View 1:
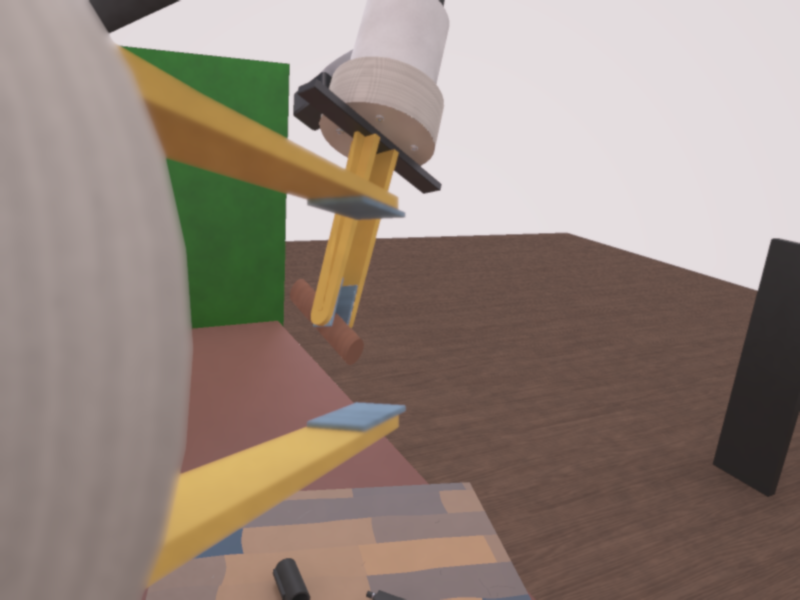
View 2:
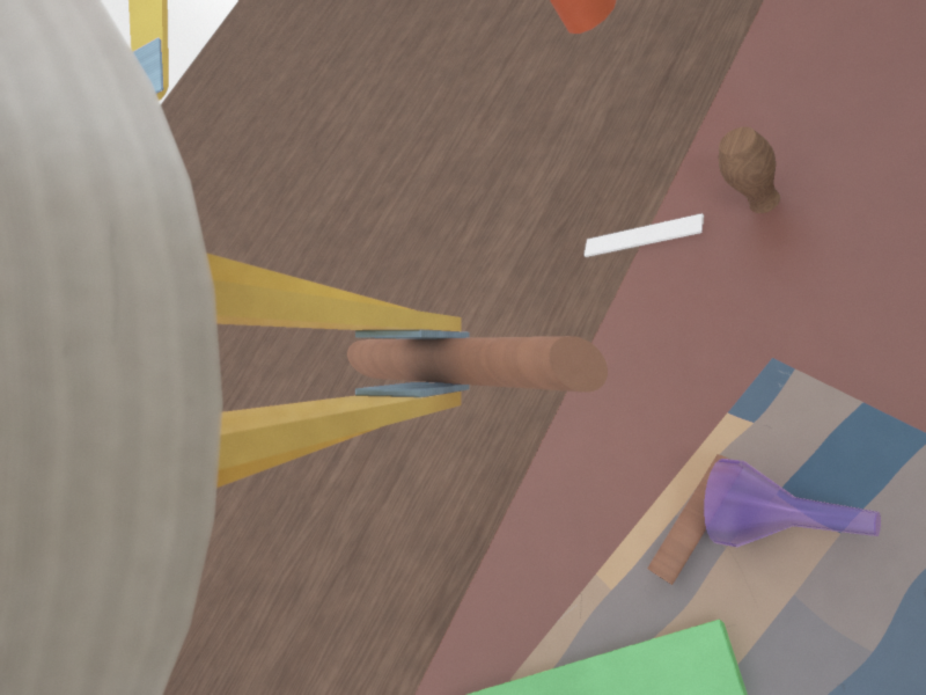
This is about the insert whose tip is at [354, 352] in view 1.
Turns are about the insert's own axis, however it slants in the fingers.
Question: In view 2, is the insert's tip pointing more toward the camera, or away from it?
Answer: away
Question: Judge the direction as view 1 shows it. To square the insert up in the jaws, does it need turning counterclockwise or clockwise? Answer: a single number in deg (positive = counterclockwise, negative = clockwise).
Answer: -17.1
